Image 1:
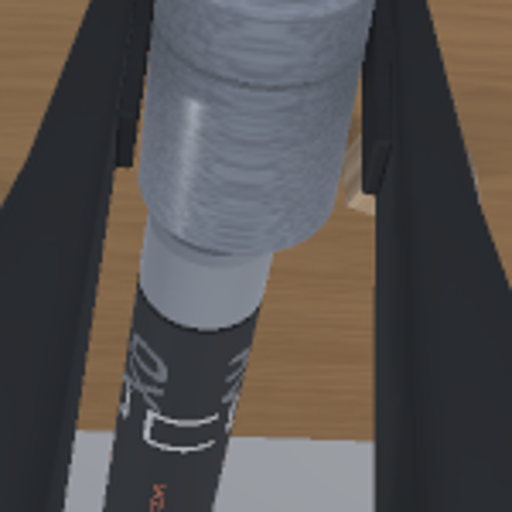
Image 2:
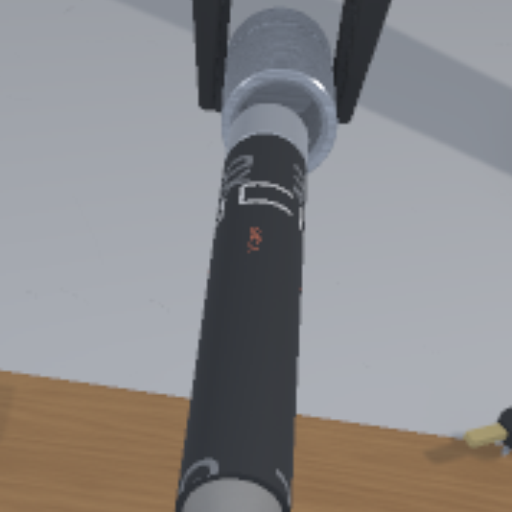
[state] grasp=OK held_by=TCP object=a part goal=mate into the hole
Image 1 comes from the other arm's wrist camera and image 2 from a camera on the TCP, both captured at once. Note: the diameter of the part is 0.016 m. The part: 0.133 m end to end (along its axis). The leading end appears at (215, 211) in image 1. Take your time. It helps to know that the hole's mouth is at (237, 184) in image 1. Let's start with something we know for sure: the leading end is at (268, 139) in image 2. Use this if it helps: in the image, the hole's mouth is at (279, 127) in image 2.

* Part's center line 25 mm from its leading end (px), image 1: (190, 340)
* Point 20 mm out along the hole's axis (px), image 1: (220, 300)
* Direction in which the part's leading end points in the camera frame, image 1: [0.14, -0.78, -0.60]
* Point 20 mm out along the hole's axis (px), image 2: (279, 173)
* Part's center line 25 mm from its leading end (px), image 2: (262, 204)
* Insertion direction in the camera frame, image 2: [0.03, -0.69, 0.73]
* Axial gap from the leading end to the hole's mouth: 5.1 mm
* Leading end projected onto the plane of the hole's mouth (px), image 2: (268, 128)
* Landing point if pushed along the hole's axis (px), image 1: (219, 180)
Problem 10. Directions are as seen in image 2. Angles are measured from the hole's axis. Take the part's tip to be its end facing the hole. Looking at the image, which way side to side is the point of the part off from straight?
Right
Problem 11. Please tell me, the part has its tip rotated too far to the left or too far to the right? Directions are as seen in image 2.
Too far to the right.
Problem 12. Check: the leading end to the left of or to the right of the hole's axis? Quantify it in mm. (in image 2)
2.2 mm left
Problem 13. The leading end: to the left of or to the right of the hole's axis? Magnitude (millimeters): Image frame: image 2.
2.2 mm left
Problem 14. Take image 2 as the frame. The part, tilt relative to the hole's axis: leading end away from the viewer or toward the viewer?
Toward
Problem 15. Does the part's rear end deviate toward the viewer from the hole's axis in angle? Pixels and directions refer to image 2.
No
